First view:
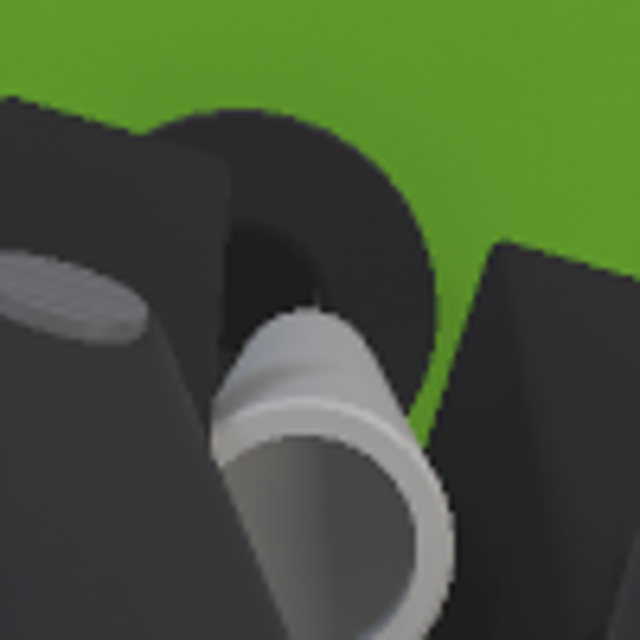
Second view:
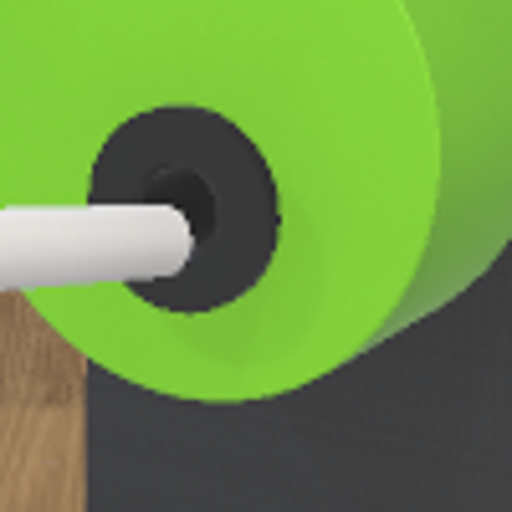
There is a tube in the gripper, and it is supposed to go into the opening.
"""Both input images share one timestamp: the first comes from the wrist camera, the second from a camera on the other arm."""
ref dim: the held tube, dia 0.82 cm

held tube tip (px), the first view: (306, 380)
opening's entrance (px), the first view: (237, 313)
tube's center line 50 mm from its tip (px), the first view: (305, 425)
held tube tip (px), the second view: (160, 240)
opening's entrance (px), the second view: (176, 211)
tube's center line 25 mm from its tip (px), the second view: (25, 248)
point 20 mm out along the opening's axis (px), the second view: (83, 247)
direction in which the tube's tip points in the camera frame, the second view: [0.51, -0.02, 0.86]
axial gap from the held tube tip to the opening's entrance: 11 mm
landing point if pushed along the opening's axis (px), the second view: (209, 220)
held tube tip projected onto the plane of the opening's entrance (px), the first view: (306, 340)
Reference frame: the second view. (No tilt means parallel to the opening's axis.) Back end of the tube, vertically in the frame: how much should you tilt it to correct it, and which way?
10°, down
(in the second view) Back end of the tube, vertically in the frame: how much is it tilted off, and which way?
10°, up
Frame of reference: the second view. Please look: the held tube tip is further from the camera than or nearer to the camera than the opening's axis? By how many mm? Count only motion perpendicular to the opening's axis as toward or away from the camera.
nearer, 4 mm
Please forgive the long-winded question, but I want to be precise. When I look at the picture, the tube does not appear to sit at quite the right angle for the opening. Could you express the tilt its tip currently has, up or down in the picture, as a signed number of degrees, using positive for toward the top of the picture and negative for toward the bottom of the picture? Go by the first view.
-10°
